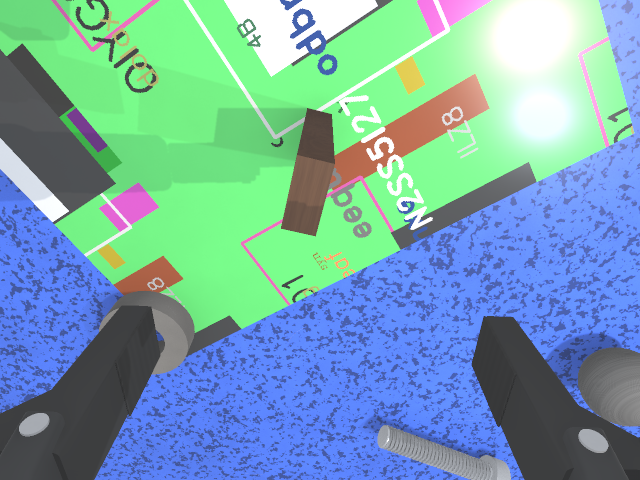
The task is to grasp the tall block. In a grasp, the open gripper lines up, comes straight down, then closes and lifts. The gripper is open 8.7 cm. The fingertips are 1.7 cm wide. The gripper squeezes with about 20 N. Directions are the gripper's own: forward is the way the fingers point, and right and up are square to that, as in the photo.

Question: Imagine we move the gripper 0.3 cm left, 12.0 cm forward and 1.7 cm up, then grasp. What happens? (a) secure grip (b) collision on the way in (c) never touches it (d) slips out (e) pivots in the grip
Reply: a

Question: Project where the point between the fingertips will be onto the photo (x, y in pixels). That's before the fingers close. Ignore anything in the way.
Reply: (316, 152)

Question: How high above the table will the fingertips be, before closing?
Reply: 5.8 cm
